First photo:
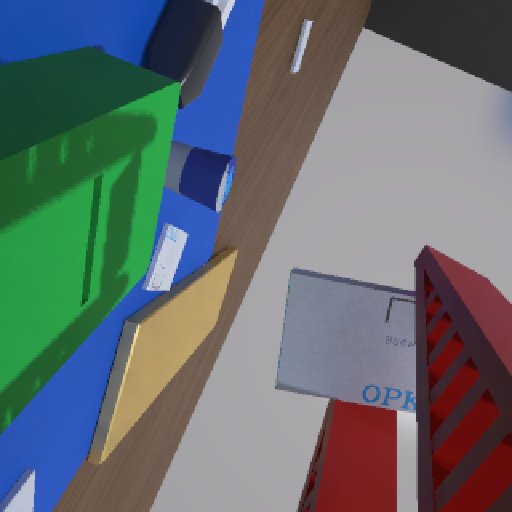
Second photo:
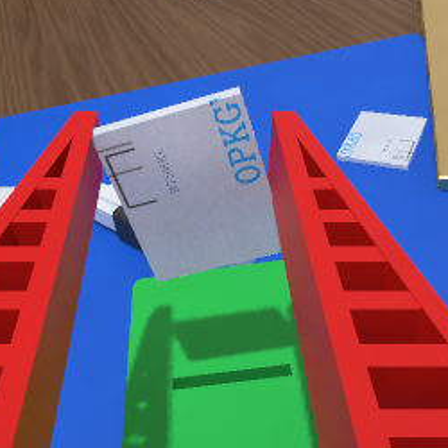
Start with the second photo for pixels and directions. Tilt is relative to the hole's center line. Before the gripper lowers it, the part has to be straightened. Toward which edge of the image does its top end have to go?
Right
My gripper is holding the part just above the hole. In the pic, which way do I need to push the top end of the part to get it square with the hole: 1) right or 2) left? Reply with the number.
1
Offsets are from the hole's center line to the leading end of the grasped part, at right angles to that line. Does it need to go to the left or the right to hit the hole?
left
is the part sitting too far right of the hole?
yes
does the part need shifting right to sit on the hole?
no
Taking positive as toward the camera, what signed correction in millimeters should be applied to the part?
-4.0 mm
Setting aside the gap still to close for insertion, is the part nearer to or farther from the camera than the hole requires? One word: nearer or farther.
nearer
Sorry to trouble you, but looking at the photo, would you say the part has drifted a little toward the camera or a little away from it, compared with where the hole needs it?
toward
